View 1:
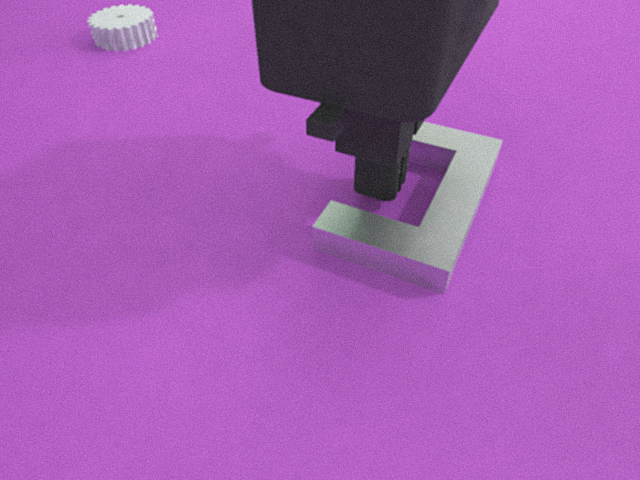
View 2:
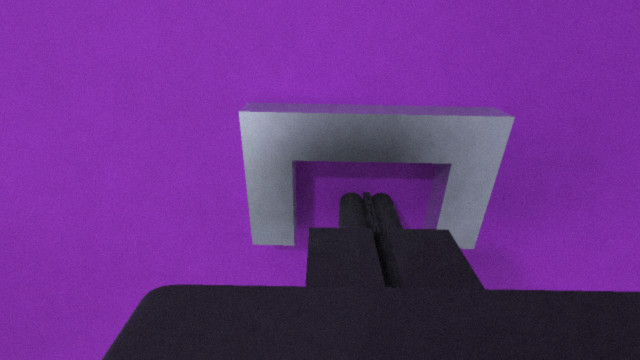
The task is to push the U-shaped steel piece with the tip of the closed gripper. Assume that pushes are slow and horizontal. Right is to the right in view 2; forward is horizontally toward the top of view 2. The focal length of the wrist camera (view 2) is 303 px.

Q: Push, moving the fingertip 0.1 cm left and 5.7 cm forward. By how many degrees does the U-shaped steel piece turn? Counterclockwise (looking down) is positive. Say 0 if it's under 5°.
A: 0

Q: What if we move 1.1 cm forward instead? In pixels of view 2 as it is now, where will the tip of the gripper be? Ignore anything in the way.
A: (366, 187)

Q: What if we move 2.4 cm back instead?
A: (360, 257)
